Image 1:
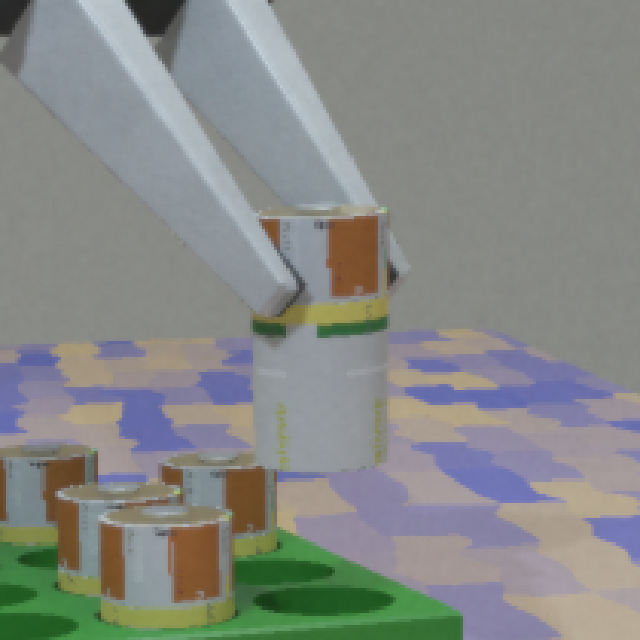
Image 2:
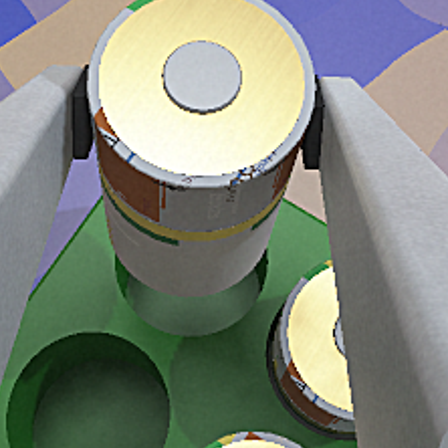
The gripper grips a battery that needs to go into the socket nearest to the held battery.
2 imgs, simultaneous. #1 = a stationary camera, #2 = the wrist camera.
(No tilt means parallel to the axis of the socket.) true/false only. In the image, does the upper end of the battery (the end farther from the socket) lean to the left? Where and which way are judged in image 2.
false
